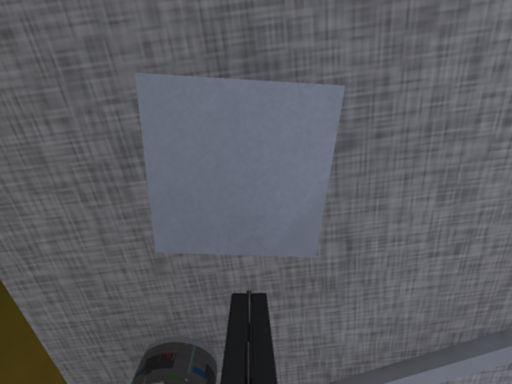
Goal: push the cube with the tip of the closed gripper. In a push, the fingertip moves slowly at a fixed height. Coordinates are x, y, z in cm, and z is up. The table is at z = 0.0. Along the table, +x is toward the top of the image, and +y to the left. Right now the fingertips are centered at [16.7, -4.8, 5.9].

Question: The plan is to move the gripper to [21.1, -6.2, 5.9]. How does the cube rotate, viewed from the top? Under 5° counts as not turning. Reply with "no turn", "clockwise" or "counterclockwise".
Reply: counterclockwise
